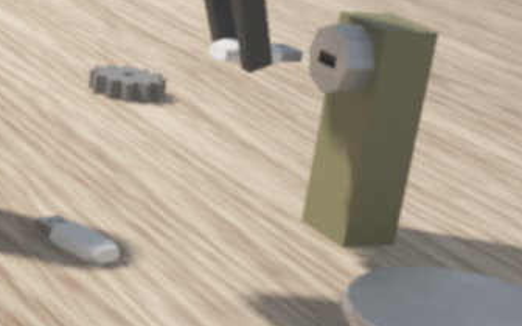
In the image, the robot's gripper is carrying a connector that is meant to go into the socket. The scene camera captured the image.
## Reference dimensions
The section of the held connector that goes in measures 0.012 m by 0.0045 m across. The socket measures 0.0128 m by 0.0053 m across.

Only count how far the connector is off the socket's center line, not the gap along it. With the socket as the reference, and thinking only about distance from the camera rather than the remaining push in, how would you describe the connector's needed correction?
Closer to the camera
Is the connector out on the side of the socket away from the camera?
Yes
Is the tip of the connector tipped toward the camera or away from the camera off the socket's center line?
Away
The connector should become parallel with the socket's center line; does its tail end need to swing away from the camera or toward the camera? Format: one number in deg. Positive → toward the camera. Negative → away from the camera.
-6
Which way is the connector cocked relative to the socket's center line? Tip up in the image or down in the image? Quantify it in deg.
Up, 1°
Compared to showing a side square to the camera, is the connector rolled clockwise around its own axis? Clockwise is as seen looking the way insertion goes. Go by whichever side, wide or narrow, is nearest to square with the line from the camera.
Yes
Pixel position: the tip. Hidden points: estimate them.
(293, 53)
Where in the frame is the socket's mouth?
(327, 59)
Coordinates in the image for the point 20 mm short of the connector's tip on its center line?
(255, 52)
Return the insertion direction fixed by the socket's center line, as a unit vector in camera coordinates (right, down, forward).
[0.87, -0.04, 0.49]
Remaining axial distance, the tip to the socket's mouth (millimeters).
11.6 mm
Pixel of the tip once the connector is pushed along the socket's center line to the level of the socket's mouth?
(317, 53)
